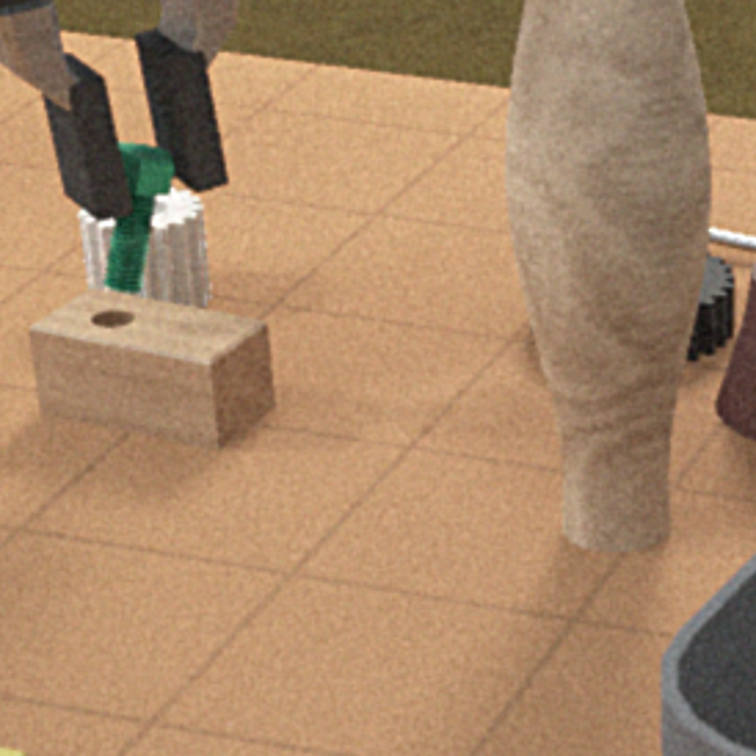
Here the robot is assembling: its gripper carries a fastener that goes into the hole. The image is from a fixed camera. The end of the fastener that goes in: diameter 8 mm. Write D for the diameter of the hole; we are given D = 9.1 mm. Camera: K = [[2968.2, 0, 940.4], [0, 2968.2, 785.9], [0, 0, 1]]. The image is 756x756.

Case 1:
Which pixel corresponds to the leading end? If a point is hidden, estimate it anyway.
(122, 287)
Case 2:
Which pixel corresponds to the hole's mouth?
(112, 318)
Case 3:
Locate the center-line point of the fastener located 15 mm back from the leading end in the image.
(133, 217)
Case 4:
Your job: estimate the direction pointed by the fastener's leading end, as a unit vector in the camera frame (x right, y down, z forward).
[-0.26, 0.89, 0.38]
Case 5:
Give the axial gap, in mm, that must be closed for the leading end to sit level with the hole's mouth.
9 mm
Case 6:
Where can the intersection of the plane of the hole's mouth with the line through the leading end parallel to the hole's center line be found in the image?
(127, 329)
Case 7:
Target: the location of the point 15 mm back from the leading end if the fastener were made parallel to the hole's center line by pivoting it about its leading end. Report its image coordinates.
(113, 218)
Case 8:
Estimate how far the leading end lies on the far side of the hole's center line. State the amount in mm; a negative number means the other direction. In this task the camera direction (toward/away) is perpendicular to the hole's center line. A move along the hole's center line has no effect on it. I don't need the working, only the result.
-6
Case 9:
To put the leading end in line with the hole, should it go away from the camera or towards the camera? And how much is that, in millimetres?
6 mm away
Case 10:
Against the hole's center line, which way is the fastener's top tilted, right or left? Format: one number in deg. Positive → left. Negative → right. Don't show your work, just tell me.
-15
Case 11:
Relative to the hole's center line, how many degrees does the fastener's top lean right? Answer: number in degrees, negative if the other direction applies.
15
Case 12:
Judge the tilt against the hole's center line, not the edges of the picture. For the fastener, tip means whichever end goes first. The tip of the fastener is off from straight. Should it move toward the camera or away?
away
